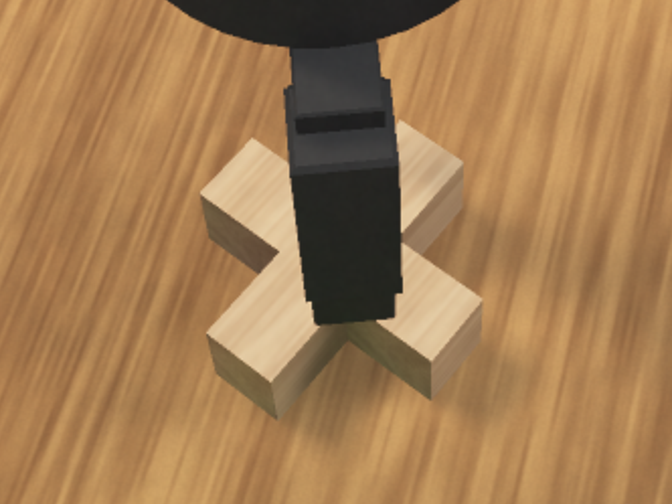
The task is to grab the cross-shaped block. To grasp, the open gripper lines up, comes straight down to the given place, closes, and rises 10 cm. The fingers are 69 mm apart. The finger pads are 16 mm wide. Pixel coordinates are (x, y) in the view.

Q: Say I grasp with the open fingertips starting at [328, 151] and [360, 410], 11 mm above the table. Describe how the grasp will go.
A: It's held firmly, and lifts cleanly.
